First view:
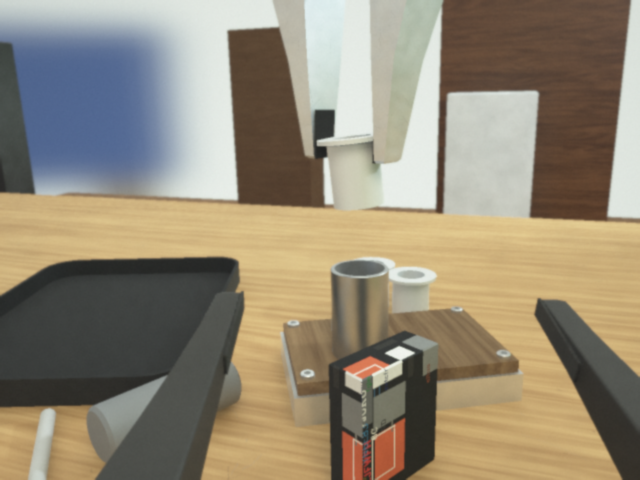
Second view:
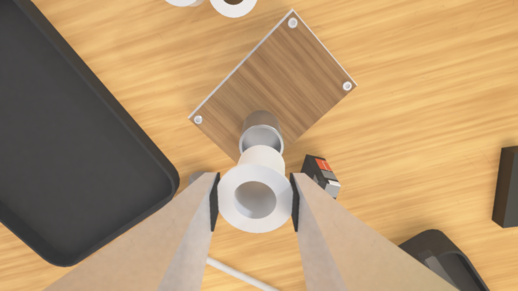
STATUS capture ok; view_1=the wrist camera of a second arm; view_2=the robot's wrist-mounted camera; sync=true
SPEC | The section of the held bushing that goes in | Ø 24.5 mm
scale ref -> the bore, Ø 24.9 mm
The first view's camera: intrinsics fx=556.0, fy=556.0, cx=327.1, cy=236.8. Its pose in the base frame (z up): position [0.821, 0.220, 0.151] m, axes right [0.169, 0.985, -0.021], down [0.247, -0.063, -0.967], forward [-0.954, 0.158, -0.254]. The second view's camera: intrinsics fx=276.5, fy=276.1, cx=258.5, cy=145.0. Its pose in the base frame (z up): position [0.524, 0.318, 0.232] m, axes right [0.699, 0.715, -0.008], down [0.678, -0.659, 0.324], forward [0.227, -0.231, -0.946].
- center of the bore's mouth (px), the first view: (359, 267)
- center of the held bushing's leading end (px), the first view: (359, 204)
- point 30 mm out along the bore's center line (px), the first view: (359, 208)
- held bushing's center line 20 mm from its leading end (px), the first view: (354, 163)
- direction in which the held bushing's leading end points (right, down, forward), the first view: [0.12, 0.96, 0.24]
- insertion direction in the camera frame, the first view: [0.02, 0.97, 0.25]
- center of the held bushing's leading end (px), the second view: (261, 166)
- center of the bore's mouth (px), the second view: (261, 146)
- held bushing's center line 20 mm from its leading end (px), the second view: (257, 185)
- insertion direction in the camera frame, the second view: [0.01, -0.32, 0.95]
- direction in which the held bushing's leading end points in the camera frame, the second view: [0.10, -0.36, 0.93]
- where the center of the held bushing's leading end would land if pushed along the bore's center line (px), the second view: (261, 146)
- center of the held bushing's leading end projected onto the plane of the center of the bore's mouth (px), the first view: (359, 267)
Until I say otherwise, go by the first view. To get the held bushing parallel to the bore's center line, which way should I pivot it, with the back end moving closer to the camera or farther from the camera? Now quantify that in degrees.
1° closer
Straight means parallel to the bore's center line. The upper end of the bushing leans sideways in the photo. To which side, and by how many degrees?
Left, 6°
